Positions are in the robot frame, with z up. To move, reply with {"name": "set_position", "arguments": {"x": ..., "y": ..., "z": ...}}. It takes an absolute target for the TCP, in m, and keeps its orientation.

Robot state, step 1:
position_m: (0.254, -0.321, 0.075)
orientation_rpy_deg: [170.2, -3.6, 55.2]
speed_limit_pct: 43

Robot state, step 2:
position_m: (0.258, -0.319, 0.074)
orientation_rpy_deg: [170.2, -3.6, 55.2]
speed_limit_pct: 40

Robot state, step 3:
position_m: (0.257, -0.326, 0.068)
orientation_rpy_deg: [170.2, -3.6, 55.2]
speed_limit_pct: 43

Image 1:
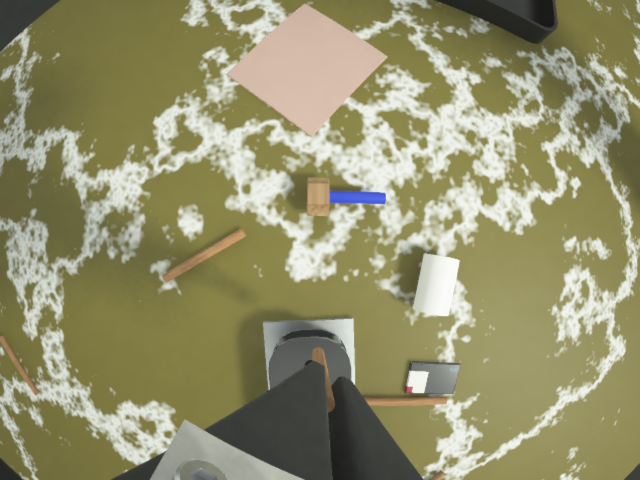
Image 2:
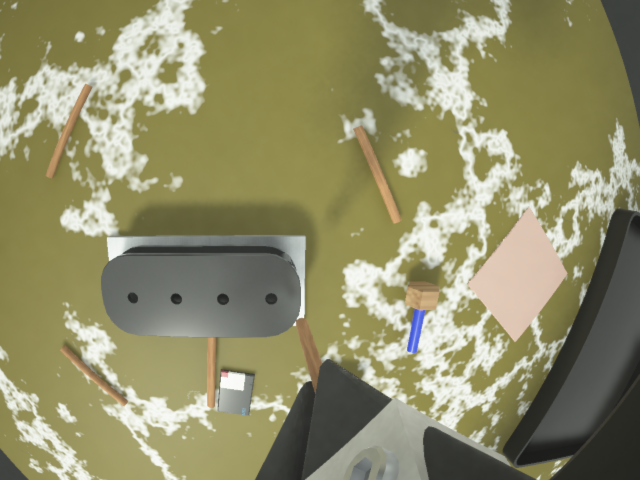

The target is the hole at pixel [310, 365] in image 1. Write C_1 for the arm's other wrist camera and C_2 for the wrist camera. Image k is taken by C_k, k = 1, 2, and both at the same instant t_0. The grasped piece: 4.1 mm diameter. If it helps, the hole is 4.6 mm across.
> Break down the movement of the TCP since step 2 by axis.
(-0.001, -0.007, -0.006)

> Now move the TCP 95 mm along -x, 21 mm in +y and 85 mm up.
{"name": "set_position", "arguments": {"x": 0.162, "y": -0.305, "z": 0.153}}
